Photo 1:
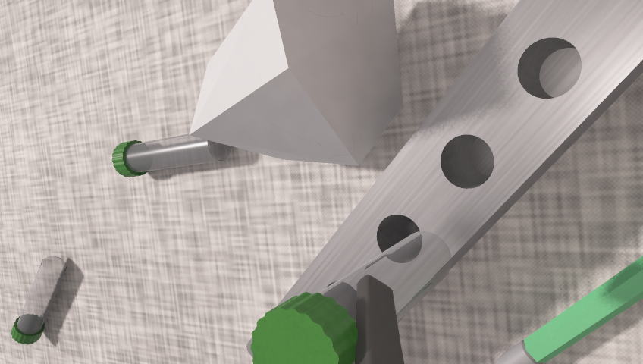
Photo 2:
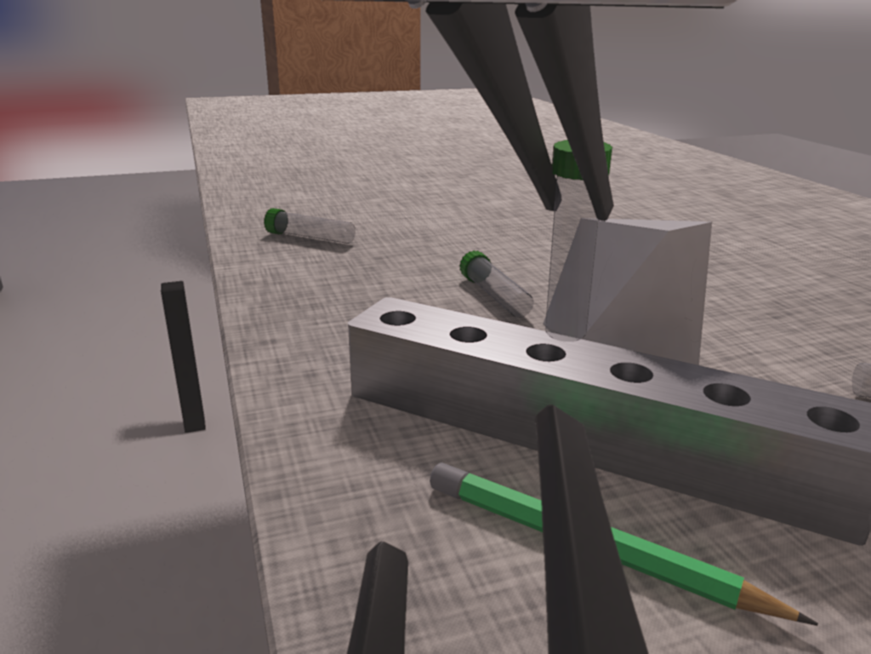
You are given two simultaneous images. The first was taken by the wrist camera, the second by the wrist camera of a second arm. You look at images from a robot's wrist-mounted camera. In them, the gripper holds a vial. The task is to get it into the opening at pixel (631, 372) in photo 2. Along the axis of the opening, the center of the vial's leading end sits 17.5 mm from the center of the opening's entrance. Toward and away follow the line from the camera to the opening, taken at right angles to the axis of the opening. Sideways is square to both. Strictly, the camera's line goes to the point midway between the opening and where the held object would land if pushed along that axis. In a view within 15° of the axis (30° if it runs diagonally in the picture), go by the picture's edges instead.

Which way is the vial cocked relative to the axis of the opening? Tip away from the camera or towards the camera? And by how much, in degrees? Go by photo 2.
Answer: away, 3 degrees
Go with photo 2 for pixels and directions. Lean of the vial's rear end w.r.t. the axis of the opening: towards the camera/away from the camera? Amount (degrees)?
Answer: towards, 3 degrees
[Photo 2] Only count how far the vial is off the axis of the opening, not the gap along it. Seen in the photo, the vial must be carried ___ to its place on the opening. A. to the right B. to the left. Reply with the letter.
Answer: A
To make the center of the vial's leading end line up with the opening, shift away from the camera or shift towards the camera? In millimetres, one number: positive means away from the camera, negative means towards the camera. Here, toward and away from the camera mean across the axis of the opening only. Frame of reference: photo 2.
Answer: 7.4
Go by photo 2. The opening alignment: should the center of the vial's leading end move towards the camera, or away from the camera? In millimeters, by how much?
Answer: away, 7.4 mm
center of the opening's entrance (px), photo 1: (466, 161)
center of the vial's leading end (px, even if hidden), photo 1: (426, 256)
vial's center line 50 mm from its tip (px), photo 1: (351, 314)
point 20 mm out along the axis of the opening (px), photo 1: (444, 167)
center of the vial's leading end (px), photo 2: (565, 333)
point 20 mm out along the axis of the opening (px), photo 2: (638, 328)
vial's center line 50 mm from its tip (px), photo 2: (576, 211)
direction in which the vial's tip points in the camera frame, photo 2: [0.01, 0.88, 0.47]
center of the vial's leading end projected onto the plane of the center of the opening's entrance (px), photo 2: (561, 371)
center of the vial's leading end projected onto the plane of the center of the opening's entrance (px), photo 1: (446, 244)
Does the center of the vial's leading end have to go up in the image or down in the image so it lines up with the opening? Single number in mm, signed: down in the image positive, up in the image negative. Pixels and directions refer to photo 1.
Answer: -21.4
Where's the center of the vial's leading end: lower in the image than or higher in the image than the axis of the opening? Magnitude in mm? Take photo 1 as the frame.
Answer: lower, 21.4 mm
